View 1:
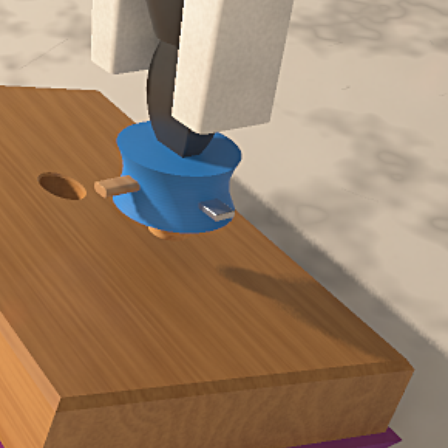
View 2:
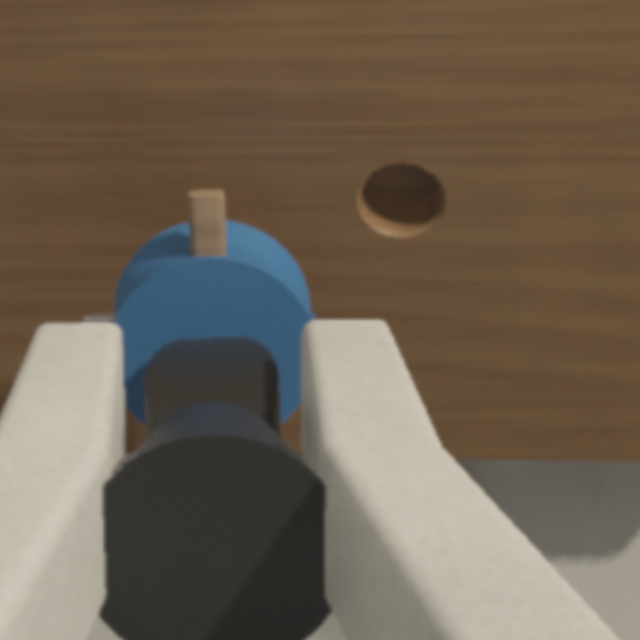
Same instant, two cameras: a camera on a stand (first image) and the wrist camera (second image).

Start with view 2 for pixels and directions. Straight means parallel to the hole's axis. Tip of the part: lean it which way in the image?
Right

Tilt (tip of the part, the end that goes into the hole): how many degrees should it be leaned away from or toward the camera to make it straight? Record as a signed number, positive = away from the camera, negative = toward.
-12°

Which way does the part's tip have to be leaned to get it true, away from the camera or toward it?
Toward

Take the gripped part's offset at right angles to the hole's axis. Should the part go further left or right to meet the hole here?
right

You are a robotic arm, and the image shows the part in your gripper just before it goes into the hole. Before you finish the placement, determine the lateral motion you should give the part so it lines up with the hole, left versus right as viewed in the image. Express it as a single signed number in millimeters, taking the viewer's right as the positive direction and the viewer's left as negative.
+21.2 mm

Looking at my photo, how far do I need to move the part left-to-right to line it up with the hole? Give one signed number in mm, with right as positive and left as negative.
+21.2 mm

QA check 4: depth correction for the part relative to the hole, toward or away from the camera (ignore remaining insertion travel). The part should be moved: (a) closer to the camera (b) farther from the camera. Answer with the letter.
a

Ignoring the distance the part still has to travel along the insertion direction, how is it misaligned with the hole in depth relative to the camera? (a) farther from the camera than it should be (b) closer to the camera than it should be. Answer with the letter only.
a
